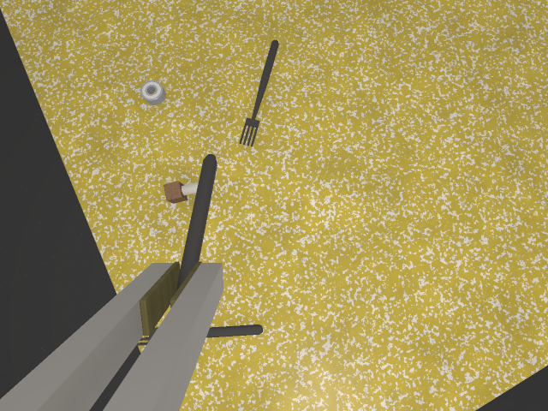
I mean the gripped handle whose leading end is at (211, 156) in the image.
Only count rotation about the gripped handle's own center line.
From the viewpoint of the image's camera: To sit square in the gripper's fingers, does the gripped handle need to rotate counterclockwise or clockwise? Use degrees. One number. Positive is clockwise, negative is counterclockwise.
-10
